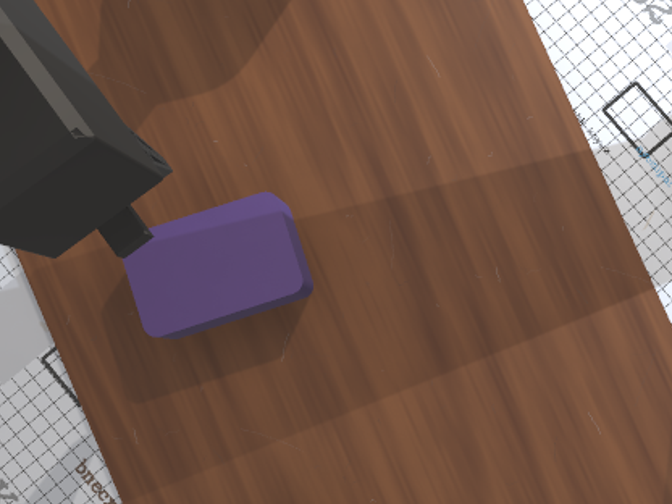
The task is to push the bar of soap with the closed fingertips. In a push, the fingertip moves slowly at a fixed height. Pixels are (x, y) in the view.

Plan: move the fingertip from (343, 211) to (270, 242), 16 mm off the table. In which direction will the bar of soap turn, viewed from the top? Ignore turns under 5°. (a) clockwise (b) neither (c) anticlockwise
b
